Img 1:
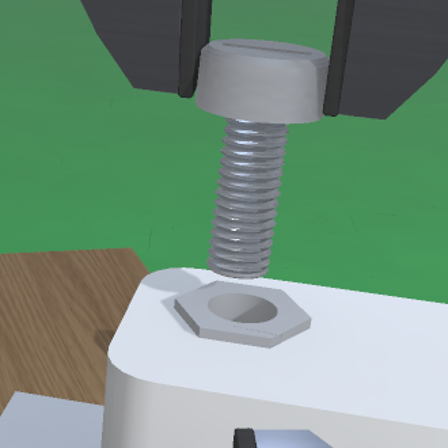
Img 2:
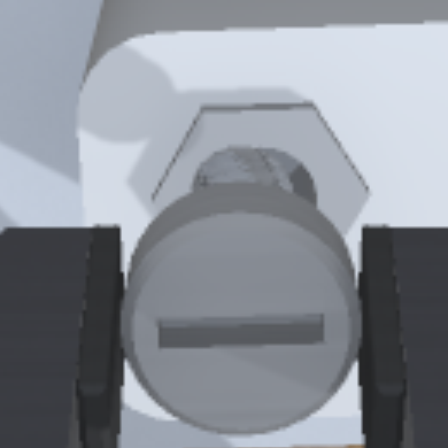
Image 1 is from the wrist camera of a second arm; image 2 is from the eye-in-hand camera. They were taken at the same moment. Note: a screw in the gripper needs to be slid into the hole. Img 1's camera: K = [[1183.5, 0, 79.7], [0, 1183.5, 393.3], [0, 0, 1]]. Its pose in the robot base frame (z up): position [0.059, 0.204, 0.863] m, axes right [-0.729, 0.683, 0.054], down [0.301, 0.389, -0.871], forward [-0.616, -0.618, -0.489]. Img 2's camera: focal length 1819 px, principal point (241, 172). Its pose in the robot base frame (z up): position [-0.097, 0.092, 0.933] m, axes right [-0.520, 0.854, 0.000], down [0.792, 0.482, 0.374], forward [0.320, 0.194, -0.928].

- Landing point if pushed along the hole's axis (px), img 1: (233, 298)
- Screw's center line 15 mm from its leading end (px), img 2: (241, 262)
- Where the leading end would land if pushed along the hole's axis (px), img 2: (241, 172)
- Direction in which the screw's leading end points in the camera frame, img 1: [-0.07, 0.90, 0.43]
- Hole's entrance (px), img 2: (260, 199)
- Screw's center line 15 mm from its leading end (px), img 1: (253, 151)
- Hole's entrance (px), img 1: (242, 307)
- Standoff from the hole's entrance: 0.0041 m
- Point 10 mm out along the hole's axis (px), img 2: (262, 251)

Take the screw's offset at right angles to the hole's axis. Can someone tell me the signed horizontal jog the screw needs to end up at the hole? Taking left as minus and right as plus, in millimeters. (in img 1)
+1.3 mm

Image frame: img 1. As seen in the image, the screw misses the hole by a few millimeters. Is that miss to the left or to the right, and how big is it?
To the left, 1.3 mm
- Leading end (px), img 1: (237, 269)
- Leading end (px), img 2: (241, 193)
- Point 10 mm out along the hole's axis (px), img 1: (252, 233)

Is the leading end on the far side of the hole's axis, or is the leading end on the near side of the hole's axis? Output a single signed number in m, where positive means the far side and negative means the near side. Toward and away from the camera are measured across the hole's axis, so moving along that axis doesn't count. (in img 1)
0.0024

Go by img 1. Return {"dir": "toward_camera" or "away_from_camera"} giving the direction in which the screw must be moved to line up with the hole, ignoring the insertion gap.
{"dir": "toward_camera"}

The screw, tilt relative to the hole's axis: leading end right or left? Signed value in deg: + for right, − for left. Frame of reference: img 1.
-0.4

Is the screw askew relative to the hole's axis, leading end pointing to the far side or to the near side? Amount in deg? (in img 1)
4.0° to the near side

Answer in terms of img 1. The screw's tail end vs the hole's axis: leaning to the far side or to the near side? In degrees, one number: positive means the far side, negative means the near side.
4.0

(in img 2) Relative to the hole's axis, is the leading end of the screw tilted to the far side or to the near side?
Far side
